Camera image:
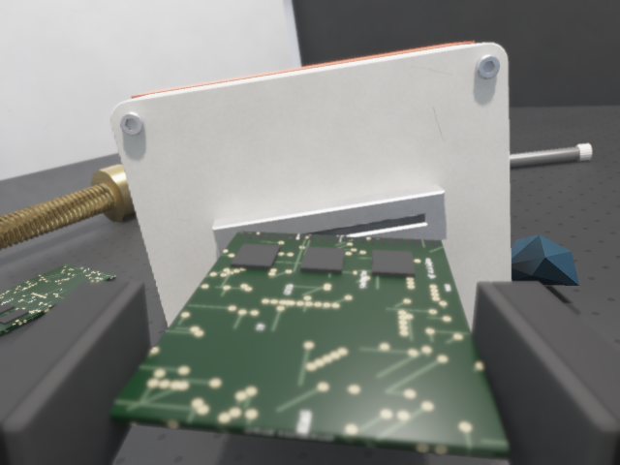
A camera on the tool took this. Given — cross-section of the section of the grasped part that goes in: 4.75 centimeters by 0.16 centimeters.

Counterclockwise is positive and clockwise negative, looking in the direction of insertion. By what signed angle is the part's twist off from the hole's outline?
-9°
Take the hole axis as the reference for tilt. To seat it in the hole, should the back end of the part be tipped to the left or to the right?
right
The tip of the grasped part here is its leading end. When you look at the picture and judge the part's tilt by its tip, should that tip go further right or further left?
The tip should go further left.
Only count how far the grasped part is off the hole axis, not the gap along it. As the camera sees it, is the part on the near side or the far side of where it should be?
the near side
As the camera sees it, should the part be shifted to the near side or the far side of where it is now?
the far side
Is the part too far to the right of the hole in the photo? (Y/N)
Y
